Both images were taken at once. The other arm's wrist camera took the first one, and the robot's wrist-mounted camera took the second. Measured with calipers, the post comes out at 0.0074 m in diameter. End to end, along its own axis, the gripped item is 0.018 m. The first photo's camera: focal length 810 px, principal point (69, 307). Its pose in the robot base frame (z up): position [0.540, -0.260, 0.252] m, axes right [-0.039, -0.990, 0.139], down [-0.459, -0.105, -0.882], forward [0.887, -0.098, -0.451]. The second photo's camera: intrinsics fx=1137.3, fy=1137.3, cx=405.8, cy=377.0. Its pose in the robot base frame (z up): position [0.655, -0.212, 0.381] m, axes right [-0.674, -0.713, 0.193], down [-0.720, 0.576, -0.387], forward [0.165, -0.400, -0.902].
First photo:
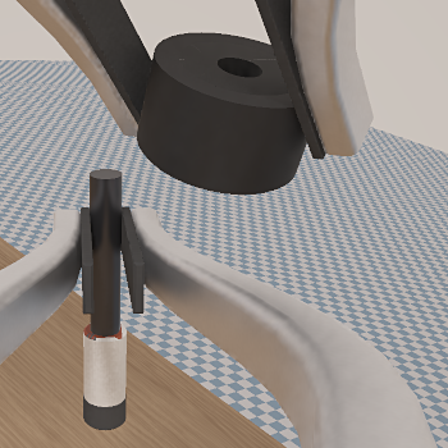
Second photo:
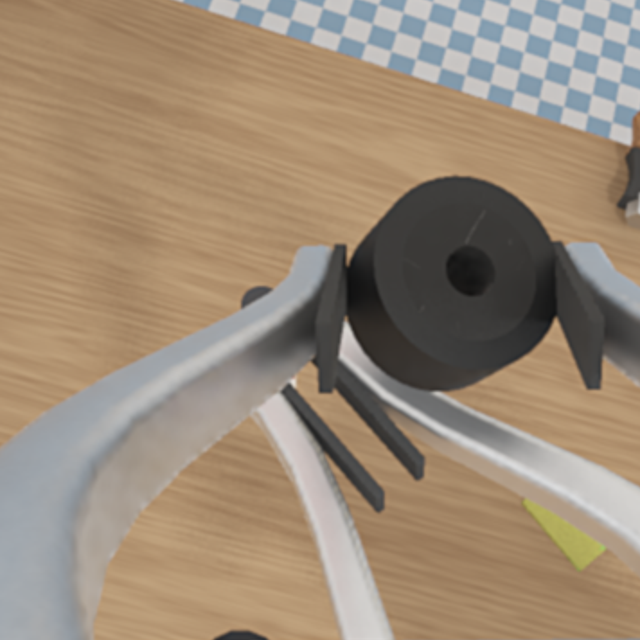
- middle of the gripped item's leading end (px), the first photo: (215, 153)
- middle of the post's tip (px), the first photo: (105, 173)
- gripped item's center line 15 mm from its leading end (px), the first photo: (235, 81)
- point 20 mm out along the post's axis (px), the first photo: (106, 83)
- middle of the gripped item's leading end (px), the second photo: (431, 302)
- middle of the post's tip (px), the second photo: (261, 304)
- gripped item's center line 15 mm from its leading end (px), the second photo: (463, 276)
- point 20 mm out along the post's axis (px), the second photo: (256, 260)
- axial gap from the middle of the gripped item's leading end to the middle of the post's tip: 10.7 mm
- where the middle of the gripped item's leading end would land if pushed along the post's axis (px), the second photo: (425, 323)
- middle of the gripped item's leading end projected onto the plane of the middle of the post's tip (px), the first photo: (211, 204)
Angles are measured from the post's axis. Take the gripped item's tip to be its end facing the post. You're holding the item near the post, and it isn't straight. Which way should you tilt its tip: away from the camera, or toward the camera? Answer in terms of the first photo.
toward
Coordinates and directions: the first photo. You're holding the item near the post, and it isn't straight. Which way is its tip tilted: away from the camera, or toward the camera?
away
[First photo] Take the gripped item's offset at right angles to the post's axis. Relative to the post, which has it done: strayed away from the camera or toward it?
toward
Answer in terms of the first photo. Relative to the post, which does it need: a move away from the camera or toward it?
away
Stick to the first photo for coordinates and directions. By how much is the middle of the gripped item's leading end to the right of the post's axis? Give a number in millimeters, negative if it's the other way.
22.7
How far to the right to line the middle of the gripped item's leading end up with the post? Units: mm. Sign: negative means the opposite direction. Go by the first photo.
-22.7
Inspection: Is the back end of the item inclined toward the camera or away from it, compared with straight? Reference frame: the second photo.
The back end is inclined 3° toward the camera.
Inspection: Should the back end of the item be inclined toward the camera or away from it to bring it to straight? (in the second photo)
The back end should be inclined 3° away from the camera.
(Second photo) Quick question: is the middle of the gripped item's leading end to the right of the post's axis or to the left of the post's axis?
right
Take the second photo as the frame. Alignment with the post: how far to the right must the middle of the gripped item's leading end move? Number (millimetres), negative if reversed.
-29.5
